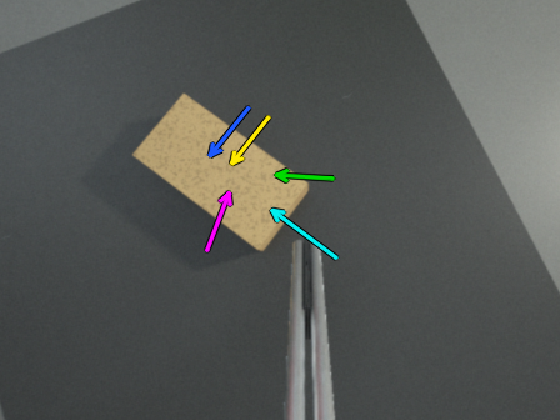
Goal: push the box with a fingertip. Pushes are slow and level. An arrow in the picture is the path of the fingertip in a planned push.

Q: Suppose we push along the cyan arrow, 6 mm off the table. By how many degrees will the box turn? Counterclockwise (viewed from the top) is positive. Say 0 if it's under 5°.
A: 0
